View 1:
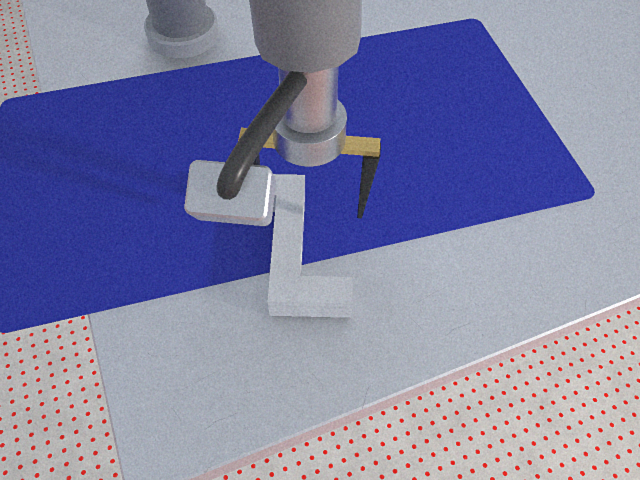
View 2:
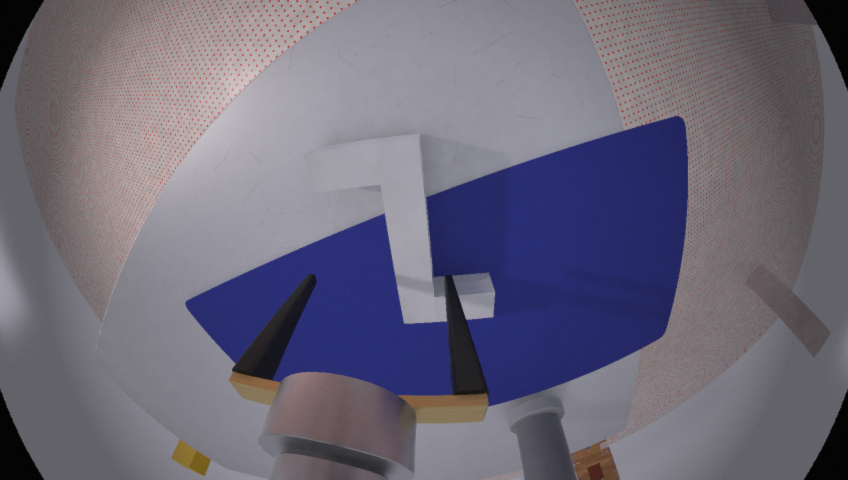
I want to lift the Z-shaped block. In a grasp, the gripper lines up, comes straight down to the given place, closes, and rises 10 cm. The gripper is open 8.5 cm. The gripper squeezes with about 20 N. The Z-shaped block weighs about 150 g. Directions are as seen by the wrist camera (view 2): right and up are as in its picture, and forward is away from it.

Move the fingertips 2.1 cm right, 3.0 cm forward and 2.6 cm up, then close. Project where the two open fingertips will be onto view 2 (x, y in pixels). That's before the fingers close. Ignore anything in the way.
(356, 239) and (469, 237)

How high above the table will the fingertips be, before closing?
0.9 cm

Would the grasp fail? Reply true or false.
false

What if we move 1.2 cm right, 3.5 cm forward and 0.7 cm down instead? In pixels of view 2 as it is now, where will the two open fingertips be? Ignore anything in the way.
(347, 281) and (456, 281)

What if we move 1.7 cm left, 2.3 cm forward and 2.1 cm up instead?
(306, 245) and (418, 245)
